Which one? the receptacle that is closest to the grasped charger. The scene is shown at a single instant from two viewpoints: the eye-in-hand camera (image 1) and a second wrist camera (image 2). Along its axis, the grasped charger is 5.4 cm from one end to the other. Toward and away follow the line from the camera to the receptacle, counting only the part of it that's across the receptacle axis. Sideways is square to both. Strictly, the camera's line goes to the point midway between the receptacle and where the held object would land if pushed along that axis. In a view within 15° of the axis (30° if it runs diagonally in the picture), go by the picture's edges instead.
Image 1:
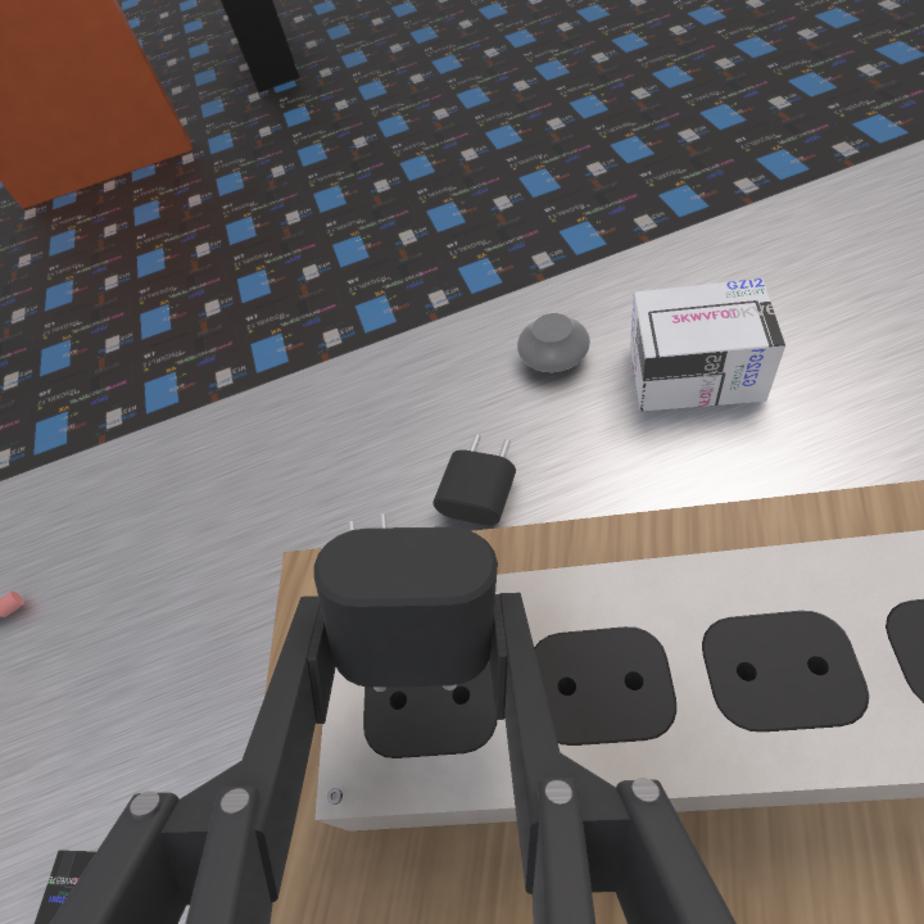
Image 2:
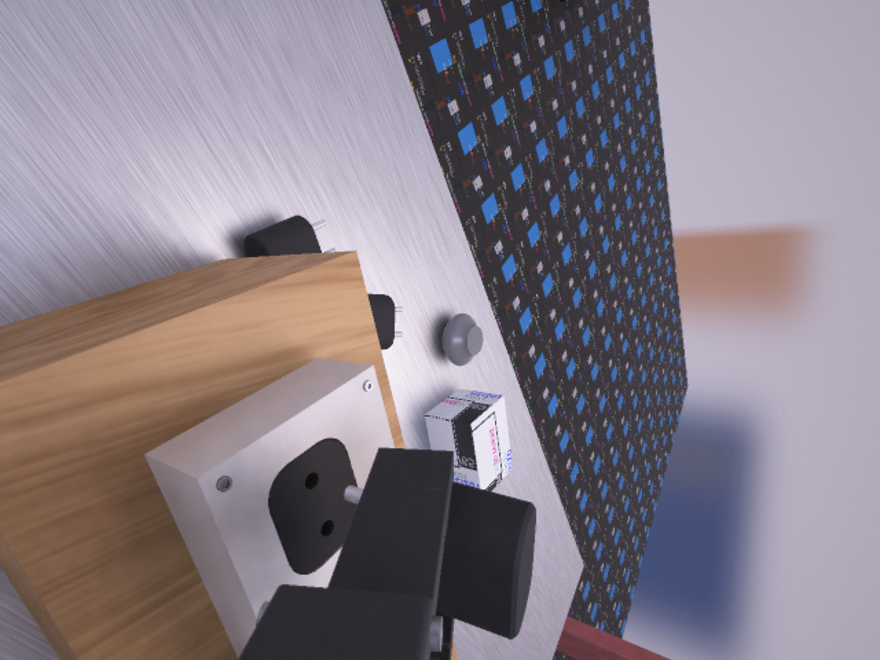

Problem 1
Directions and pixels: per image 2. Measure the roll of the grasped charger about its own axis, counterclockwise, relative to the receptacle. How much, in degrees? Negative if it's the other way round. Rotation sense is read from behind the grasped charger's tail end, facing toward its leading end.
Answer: 1
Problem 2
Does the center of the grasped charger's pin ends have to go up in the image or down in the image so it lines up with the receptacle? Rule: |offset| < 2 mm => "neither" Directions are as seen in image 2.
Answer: neither
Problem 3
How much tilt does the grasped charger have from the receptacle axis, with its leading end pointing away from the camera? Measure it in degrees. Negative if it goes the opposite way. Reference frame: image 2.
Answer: -16
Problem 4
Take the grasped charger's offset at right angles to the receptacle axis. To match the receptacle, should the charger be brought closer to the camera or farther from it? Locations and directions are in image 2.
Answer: Farther
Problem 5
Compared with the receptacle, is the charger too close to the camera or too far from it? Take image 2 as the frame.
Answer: Too close
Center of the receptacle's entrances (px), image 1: [429, 697]
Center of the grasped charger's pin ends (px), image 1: [415, 684]
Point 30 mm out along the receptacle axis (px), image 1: [405, 666]
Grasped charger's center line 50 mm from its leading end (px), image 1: [406, 573]
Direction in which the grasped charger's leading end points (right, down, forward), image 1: [-0.01, 0.73, 0.69]
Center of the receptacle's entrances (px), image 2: [319, 505]
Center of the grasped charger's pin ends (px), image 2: [350, 515]
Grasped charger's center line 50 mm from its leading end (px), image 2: [510, 567]
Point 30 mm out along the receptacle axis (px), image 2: [388, 532]
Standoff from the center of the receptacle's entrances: 14.7 mm
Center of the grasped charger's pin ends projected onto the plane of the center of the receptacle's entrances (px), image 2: [318, 503]
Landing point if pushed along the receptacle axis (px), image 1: [426, 698]
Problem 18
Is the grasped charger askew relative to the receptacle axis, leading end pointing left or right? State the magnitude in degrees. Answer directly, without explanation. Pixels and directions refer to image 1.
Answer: Left, 10°
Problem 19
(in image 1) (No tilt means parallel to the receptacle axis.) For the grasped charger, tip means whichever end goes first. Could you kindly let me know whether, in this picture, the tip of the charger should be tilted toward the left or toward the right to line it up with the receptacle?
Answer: The tip should be tilted toward the right.
